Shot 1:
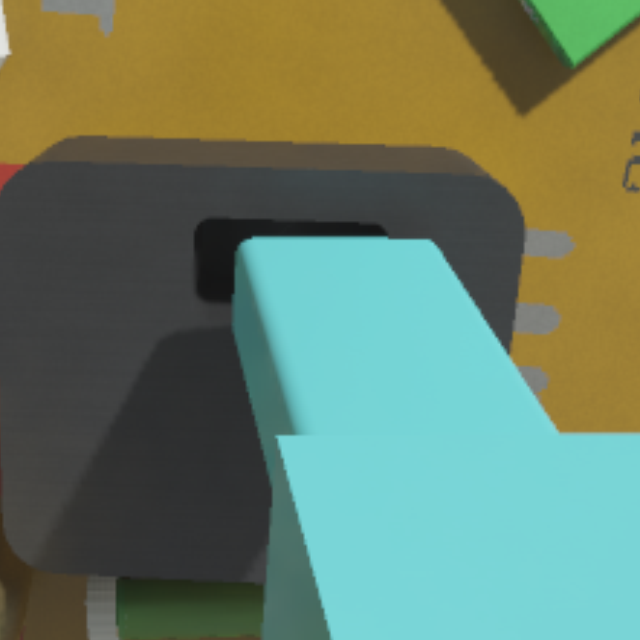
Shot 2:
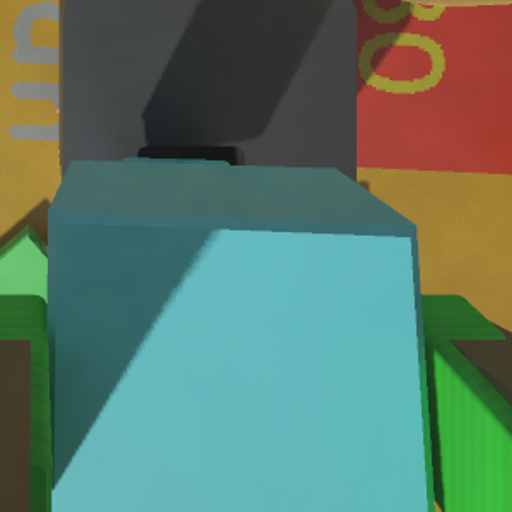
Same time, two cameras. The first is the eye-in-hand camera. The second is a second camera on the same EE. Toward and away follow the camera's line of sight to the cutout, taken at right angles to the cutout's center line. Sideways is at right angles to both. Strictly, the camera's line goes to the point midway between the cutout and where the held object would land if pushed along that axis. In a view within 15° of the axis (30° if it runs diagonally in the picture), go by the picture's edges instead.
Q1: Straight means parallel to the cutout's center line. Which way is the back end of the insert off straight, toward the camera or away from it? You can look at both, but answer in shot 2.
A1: Toward the camera, by 12°.
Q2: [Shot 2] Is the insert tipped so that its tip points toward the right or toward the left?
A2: Its tip points toward the right.
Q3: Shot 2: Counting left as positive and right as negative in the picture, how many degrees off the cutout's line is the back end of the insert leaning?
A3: 2°
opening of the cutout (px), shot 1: [289, 272]
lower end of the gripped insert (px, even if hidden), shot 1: [332, 287]
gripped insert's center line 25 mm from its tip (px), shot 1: [365, 362]
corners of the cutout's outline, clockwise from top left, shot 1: [194, 217], [390, 223], [381, 327], [191, 320]
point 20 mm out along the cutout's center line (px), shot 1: [291, 302]
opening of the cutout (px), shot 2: [190, 174]
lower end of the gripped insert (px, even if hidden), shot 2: [174, 189]
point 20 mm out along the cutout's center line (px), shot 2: [207, 205]
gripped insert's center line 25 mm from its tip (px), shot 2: [180, 212]
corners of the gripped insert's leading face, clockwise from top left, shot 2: [122, 161], [227, 164], [228, 217], [123, 213]
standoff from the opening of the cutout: 9.7 mm
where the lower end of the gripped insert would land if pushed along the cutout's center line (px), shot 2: [168, 175]
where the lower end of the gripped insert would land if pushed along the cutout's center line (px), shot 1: [329, 273]
